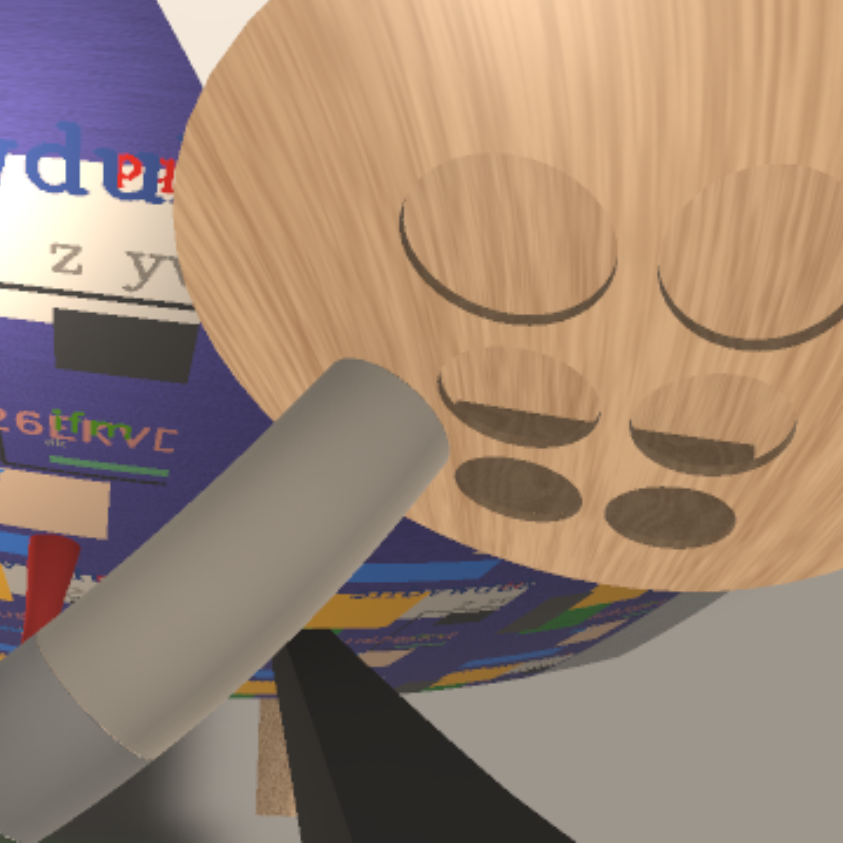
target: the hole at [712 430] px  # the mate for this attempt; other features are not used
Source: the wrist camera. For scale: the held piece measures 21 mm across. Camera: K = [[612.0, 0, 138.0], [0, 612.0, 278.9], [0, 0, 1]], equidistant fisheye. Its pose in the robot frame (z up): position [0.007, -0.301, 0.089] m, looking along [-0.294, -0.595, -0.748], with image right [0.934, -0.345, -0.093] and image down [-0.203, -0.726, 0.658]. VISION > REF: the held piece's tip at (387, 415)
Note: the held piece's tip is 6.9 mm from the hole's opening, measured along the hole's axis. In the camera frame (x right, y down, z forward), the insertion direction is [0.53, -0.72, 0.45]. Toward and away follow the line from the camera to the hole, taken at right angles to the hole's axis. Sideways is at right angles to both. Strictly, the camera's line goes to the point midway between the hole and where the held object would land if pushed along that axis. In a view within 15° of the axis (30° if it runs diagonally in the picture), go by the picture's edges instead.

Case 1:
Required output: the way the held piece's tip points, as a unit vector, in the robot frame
[0.72, -0.02, -0.69]
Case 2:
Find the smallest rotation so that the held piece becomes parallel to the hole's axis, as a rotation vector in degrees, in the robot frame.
[4, 16, 4]
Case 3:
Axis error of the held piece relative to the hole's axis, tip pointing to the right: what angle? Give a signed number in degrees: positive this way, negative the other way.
15
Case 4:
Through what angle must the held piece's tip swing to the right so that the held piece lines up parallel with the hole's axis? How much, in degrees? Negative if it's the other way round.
-15
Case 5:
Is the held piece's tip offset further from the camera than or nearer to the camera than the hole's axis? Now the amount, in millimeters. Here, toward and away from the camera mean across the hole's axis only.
Further, 1.8 mm
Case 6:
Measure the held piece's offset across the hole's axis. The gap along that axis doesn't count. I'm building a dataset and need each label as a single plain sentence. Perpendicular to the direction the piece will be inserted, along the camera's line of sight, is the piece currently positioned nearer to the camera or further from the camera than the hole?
It is positioned further from the camera.
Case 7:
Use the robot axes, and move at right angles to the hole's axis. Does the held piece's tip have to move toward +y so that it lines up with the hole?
Yes
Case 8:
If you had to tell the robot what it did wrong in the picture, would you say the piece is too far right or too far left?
I'd say it's too far left.
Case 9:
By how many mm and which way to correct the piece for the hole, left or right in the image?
44.6 mm right
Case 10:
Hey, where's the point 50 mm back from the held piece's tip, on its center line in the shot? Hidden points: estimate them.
(107, 686)
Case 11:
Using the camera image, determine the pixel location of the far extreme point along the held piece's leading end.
(390, 455)
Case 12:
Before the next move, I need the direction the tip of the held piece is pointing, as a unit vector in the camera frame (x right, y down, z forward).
[0.75, -0.59, 0.31]
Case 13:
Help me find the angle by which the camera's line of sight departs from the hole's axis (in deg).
58°
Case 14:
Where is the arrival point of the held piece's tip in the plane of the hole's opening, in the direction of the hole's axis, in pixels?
(404, 374)
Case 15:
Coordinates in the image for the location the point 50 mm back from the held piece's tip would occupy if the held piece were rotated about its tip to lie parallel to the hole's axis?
(201, 760)
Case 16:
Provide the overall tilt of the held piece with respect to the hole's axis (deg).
16°
